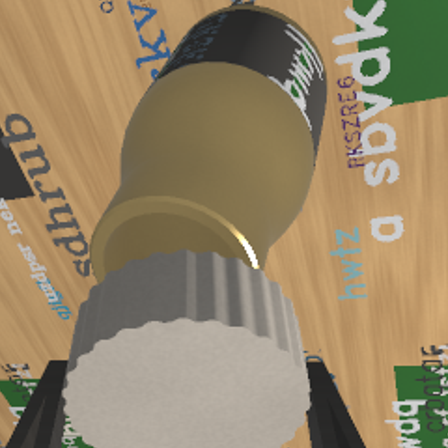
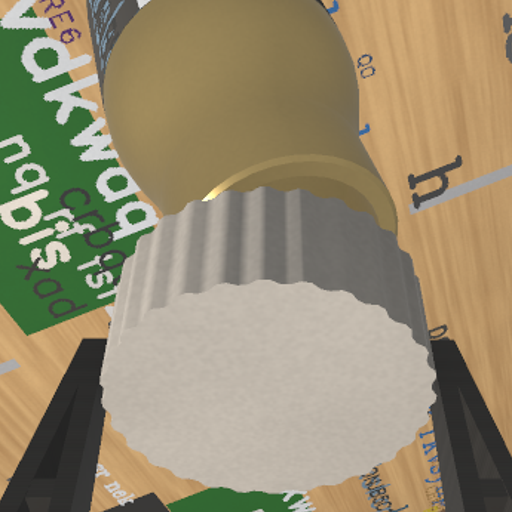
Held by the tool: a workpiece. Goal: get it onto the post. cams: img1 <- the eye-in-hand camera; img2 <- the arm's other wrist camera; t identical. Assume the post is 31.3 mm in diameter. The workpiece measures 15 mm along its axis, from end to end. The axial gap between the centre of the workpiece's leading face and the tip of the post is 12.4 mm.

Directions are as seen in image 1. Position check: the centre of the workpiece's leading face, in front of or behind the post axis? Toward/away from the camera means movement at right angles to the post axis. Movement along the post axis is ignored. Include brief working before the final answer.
Image 1: leading end at [187, 339], post at [172, 274]
Image 2: leading end at [269, 307], post at [290, 253]
Let g be the gap along the axis, d the offset away from image 1's camera, and s the offset to the right in image 1
s ≈ 6.3 mm
In image 1 it looks 8.9 mm out along the axis: 0.66 g + 0.75 d - 0.03 s = 8.9
In image 2 it looks 5.3 mm out along the axis: 0.69 g - 0.62 d - 0.39 s = 5.3
Solving: g = 12.4 mm, d = 1.2 mm
So: Behind
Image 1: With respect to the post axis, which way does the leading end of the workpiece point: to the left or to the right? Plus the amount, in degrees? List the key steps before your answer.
Leading end at [187, 339]
10 mm back along its center line: [187, 384]
If it were straight, that would be at [172, 383]
The difference has a component of 14.3 px to the right
At about 6.45 px/mm, that's 14.3 / 6.45 = 2.2 mm
Its rear end leans asin(2.2 / 10) = 13° that way, so its leading end points to the left
So: Left, 13°
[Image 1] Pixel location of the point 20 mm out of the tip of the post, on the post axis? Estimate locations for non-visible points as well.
[140, 353]
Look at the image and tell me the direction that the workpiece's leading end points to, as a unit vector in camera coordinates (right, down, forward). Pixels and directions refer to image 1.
[-0.02, -0.70, 0.71]
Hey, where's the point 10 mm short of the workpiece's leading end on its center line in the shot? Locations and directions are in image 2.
[269, 369]
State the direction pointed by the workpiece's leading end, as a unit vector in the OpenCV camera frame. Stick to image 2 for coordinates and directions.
[-0.02, -0.70, 0.71]
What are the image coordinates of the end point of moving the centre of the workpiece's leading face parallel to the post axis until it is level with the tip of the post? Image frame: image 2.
[248, 244]
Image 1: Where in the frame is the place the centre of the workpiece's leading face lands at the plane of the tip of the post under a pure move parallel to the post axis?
[203, 291]
